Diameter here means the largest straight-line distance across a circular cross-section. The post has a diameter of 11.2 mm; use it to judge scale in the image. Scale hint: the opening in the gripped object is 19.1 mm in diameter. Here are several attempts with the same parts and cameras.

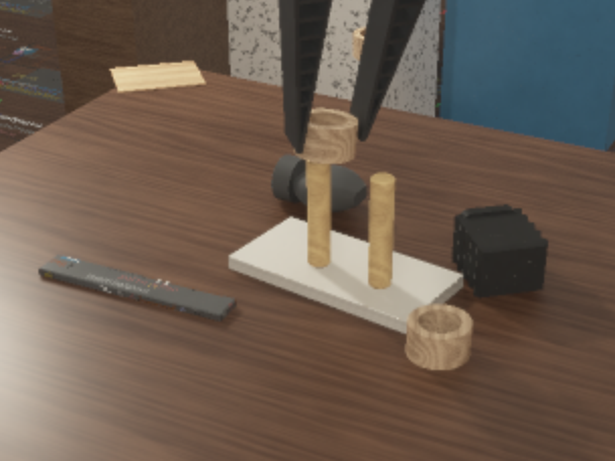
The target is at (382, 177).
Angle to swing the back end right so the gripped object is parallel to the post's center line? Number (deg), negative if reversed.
-4
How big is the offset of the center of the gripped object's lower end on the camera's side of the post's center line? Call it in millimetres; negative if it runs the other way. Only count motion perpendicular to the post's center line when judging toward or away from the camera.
-20
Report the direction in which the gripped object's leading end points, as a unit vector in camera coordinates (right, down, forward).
[-0.09, 0.87, 0.48]
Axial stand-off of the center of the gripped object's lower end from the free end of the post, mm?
2 mm

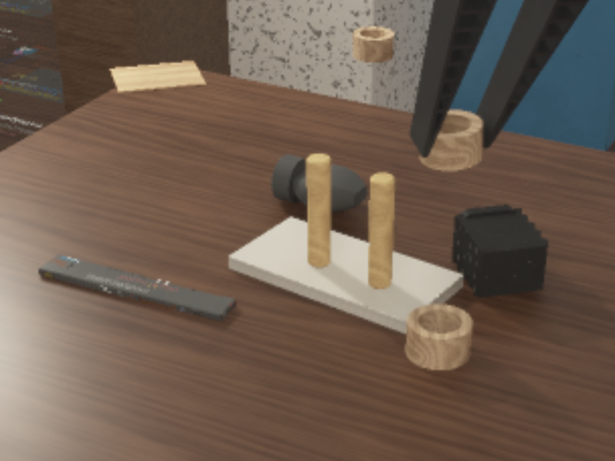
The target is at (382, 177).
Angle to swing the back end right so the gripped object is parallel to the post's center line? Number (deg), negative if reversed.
4
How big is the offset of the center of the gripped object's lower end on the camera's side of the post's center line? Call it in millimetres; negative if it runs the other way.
-16
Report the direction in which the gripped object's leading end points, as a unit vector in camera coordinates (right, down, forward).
[0.06, 0.81, 0.58]
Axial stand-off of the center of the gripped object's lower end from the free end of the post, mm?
4 mm

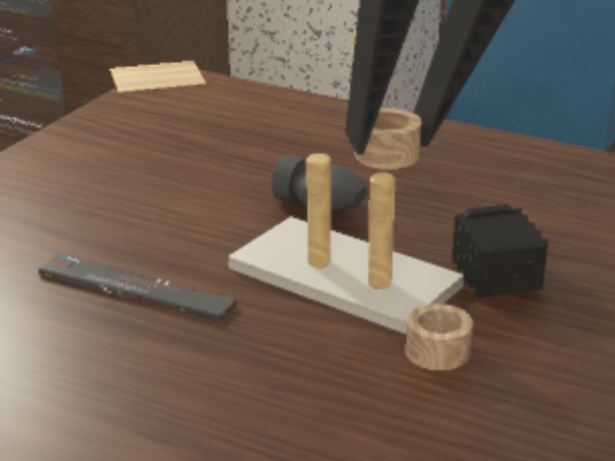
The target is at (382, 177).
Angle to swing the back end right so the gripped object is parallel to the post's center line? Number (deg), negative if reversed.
0
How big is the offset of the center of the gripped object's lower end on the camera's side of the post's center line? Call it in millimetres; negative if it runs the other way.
3
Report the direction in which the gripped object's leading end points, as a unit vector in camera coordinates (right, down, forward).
[-0.02, 0.84, 0.54]
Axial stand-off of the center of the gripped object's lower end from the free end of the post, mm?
12 mm

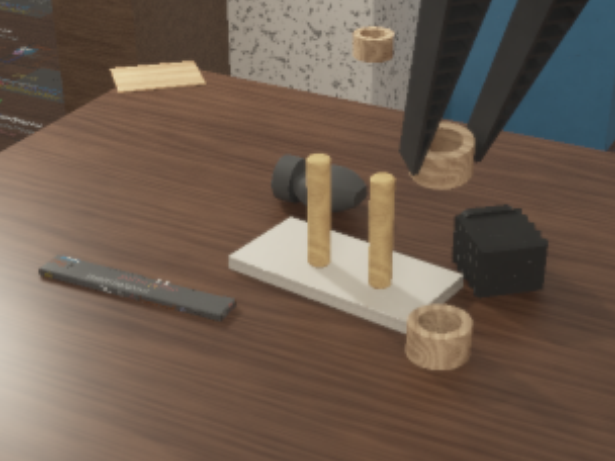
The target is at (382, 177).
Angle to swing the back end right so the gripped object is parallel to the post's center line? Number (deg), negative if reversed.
2
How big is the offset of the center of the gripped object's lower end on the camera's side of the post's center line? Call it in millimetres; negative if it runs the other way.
-3
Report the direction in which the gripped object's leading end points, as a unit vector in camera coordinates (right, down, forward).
[0.02, 0.73, 0.69]
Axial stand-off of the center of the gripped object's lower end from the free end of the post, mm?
3 mm

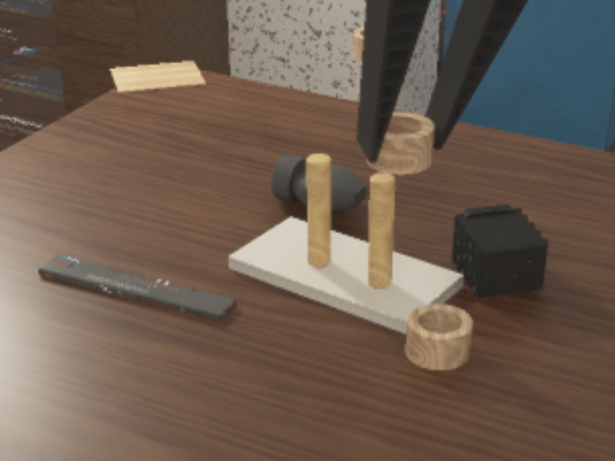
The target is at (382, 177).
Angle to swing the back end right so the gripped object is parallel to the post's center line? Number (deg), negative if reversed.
0
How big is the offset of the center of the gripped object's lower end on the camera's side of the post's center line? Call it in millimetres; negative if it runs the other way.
14
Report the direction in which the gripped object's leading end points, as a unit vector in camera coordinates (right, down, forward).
[-0.02, 0.84, 0.55]
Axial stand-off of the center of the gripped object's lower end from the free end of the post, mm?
15 mm

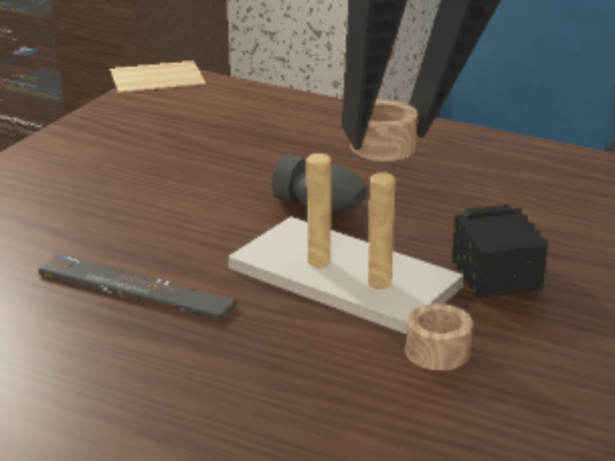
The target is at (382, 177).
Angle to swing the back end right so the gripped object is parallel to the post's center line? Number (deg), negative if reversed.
0
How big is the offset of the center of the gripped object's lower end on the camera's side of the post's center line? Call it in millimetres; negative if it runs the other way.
0
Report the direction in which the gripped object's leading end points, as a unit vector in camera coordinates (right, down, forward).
[-0.02, 0.84, 0.54]
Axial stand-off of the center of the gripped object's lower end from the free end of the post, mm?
14 mm
